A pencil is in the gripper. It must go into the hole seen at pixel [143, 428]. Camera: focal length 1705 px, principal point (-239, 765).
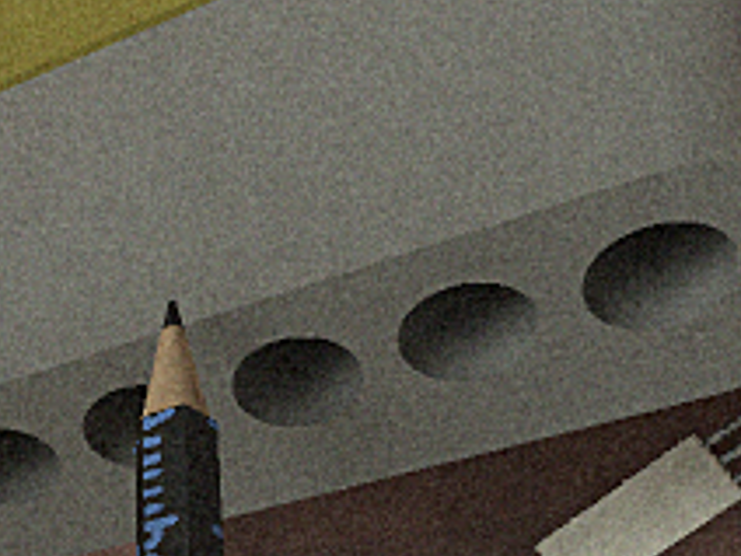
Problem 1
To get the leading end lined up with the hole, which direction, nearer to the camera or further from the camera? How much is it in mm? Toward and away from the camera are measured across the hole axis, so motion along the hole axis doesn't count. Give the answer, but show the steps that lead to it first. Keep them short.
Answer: Leading end at (172, 303), hole at (143, 428)
Gap along the axis ≈ 1.5 mm
Pushed straight in, it lands at (173, 291)
Its miss has a component of 137.4 px nearer to the camera
Scale that way ≈ 7.65 px/mm
Offset = 137.4 / 7.65 = 18.0 mm
=> 18.0 mm further
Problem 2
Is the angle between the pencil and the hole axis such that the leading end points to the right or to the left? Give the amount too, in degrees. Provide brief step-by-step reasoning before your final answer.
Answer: Leading end at (172, 303)
20 mm back along its center line: (177, 471)
If it were straight, that would be at (159, 470)
The difference has a component of 17.2 px to the right
At about 12.15 px/mm, that's 17.2 / 12.15 = 1.4 mm
Its tail end leans asin(1.4 / 20) = 4° that way, so its leading end points to the left
=> 4° left
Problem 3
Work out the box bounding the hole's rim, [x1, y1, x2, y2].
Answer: [82, 385, 205, 468]
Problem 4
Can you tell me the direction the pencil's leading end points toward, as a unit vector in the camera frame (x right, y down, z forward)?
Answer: [0.10, -0.85, 0.52]
